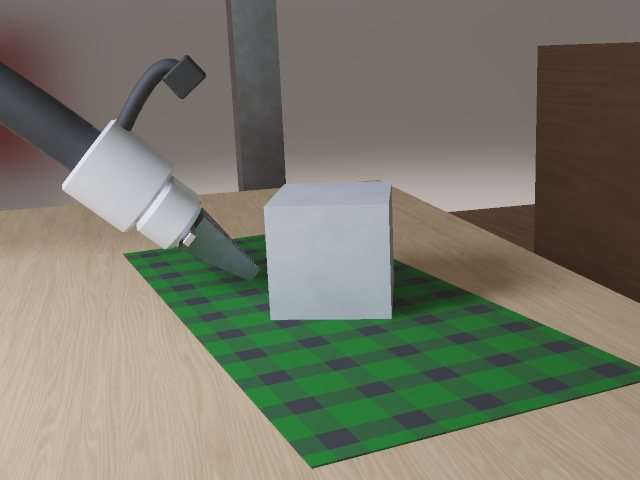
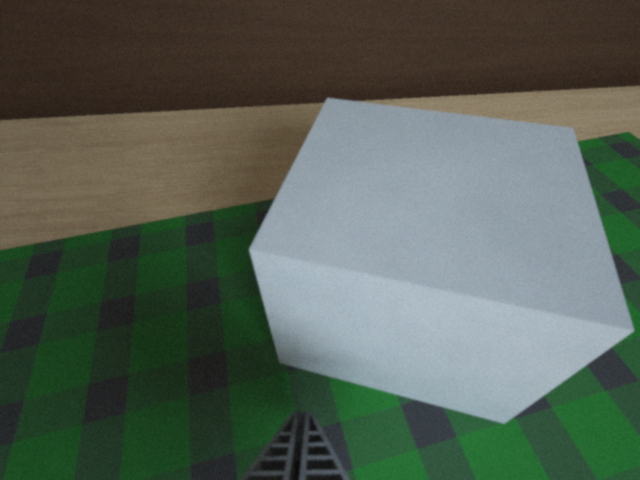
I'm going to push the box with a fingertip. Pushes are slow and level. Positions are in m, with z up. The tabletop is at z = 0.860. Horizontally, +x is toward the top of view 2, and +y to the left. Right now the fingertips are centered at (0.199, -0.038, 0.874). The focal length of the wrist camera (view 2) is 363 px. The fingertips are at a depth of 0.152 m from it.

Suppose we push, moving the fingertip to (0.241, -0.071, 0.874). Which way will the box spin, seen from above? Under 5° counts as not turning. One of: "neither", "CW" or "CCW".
neither
